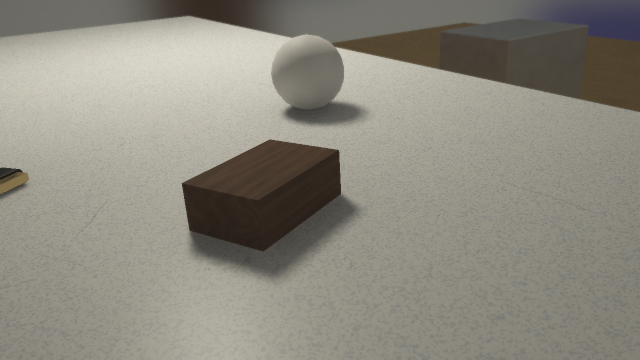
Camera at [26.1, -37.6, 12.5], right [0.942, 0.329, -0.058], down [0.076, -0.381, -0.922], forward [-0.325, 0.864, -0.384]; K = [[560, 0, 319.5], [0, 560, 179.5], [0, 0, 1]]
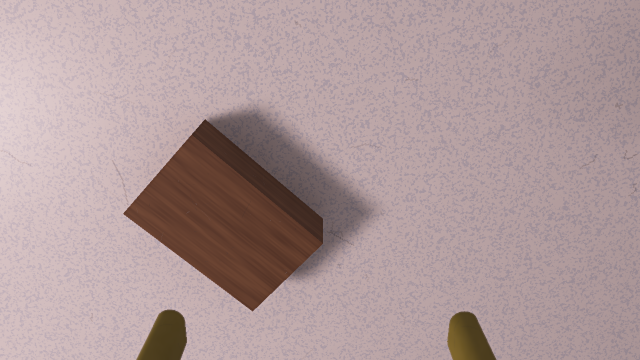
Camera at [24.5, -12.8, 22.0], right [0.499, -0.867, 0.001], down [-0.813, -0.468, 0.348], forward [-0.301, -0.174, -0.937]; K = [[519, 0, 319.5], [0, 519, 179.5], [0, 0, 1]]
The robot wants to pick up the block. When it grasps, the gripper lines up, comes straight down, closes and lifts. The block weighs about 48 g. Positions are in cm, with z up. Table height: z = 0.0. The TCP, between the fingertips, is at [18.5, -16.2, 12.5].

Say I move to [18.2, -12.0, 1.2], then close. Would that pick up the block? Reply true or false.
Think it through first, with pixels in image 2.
Open fingertips: [157, 117] and [294, 118]
Their height above the table: 1.2 cm
Way in: clear.
The fingers overlap it by 1.3 cm from their tips.
They only catch its edge, so the first finger pushes it aside.
Answer: false

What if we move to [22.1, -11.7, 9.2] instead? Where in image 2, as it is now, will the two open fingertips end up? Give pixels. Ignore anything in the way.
[115, 52] and [349, 54]

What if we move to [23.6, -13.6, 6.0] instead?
[233, 27] and [422, 29]

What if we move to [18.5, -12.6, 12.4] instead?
[31, 251] and [303, 253]

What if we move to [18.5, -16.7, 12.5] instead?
[209, 336] and [466, 338]

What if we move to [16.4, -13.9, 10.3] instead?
[95, 293] and [309, 295]
